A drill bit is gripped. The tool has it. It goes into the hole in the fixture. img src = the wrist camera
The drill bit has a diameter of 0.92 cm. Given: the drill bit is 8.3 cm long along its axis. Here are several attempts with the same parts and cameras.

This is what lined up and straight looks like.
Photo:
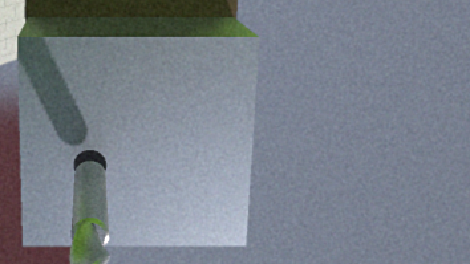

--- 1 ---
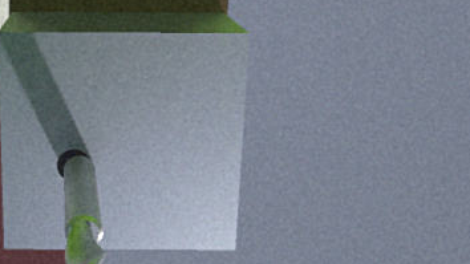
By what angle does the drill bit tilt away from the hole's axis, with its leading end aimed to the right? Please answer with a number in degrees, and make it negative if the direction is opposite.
-2.7
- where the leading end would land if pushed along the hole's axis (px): [79, 168]

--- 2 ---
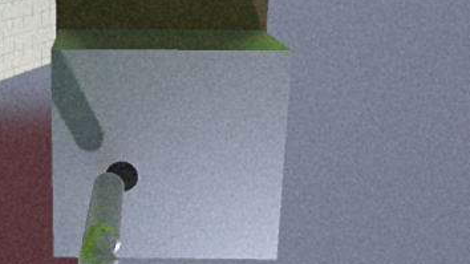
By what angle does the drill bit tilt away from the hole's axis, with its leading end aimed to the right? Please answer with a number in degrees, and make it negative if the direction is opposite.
3.3
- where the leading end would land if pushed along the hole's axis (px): [108, 176]

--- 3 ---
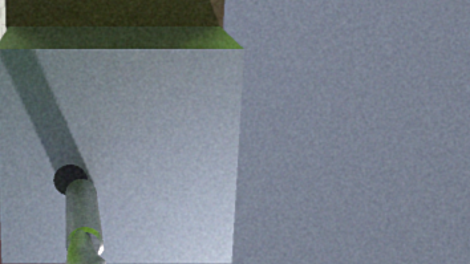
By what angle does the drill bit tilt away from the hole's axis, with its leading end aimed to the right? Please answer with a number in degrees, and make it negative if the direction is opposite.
-1.9
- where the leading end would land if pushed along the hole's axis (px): [81, 192]

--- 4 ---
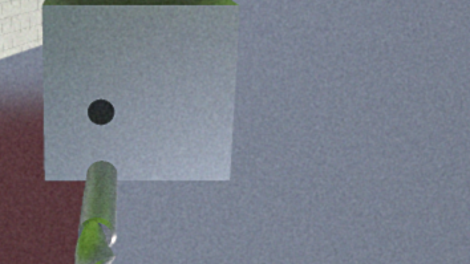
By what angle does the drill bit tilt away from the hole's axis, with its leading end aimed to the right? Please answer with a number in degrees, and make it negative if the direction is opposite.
3.0
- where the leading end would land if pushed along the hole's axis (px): [99, 118]

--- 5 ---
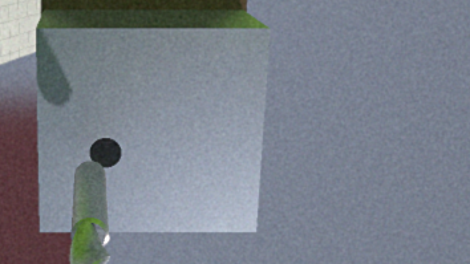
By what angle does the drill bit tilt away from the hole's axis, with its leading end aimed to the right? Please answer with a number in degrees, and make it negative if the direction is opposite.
0.0
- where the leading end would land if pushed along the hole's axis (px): [90, 156]

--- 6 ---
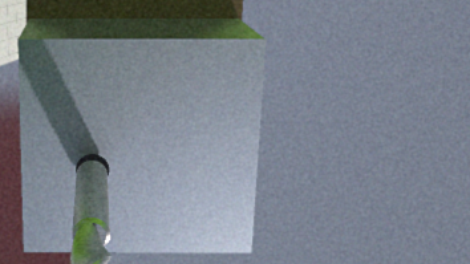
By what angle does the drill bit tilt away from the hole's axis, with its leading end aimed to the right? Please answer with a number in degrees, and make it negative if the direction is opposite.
0.2
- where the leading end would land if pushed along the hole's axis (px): [91, 170]

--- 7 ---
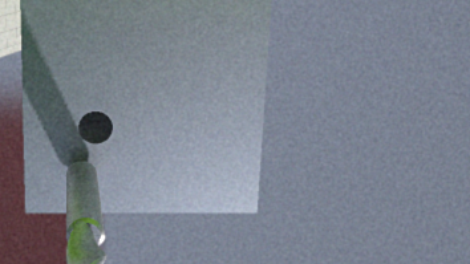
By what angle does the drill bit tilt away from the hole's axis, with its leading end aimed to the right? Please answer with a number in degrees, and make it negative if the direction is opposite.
-2.1
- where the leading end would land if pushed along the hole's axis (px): [81, 170]
